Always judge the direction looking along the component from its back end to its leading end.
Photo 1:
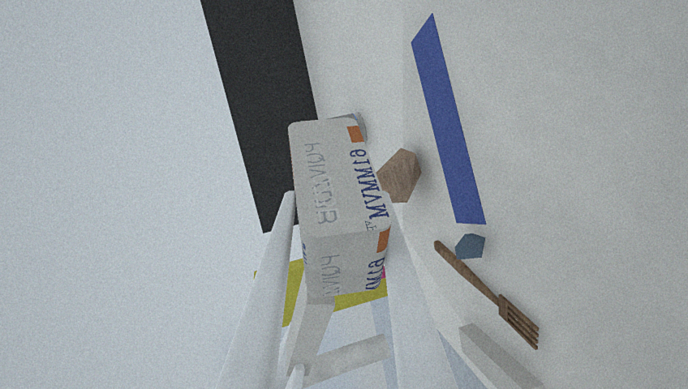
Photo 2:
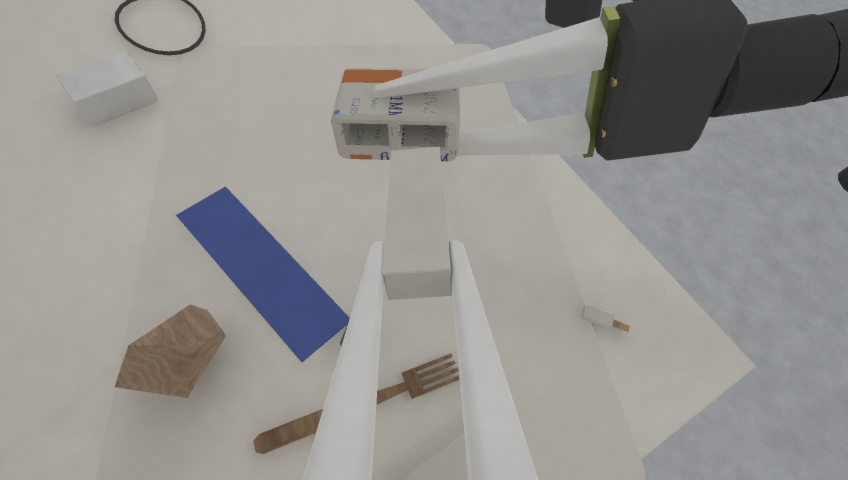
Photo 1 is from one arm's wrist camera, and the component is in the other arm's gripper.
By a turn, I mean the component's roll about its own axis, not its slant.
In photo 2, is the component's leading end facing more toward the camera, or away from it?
away
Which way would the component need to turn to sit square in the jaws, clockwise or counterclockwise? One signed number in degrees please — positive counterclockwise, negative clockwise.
-5
